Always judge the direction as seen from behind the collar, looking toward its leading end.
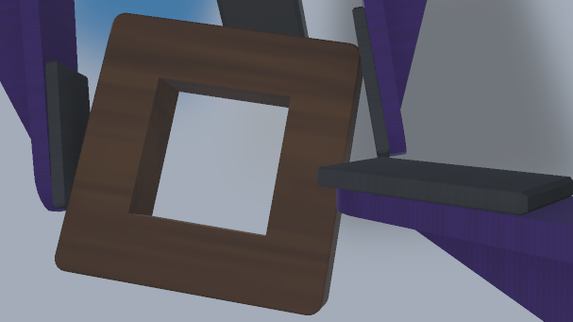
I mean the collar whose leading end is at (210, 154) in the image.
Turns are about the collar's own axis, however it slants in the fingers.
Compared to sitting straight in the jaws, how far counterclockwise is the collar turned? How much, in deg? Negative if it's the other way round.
18
